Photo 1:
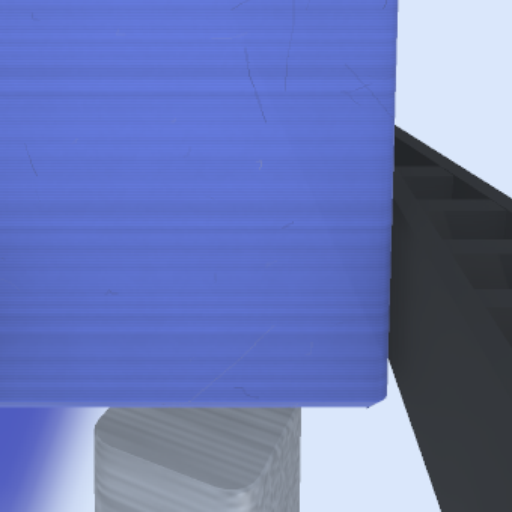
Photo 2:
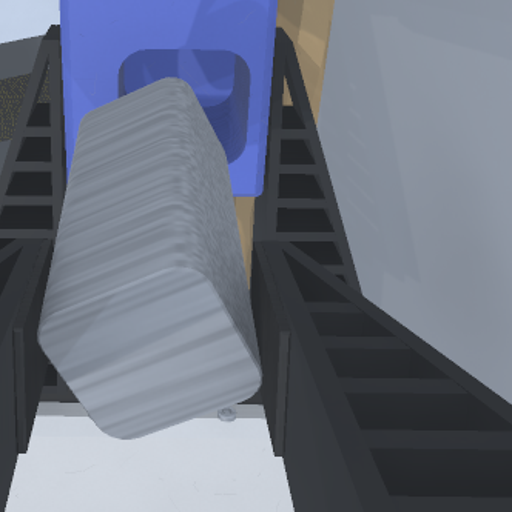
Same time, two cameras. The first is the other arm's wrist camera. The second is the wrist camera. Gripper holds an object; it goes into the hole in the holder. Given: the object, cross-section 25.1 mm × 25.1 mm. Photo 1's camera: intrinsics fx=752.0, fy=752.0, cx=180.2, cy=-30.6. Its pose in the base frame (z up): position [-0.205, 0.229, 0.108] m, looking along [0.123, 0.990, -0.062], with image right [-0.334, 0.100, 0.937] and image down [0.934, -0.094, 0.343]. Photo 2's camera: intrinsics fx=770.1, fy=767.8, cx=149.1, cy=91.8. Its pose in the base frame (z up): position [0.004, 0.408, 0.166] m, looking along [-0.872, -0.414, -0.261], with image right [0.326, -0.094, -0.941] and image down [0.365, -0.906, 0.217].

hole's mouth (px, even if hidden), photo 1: (154, 303)
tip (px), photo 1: (200, 410)
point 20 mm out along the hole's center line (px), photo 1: (155, 433)
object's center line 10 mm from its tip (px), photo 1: (200, 473)
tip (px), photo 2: (153, 143)
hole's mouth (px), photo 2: (183, 110)
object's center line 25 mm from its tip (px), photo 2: (152, 210)
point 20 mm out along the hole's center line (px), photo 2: (186, 152)
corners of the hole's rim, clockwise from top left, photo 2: (117, 48), (252, 50), (244, 167), (118, 165)
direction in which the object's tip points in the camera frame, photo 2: [0.01, -0.41, 0.91]
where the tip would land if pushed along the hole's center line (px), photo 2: (153, 109)
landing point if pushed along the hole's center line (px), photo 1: (201, 303)

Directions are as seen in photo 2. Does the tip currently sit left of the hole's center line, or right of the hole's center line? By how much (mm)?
left, 6.7 mm

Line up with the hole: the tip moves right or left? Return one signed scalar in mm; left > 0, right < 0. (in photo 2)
-6.7

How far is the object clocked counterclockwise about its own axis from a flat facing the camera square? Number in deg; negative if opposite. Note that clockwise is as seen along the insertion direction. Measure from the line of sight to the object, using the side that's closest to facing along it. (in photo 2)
27

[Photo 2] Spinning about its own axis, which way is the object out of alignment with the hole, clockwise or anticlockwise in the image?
It's out anticlockwise.

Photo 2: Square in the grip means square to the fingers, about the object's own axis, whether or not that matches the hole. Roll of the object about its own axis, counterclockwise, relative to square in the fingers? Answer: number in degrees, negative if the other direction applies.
27

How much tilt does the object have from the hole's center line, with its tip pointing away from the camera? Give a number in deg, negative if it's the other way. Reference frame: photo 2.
0

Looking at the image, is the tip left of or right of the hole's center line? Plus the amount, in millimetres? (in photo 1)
right, 6.7 mm

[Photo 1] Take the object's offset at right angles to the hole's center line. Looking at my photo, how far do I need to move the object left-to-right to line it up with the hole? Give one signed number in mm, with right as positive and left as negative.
-6.7 mm
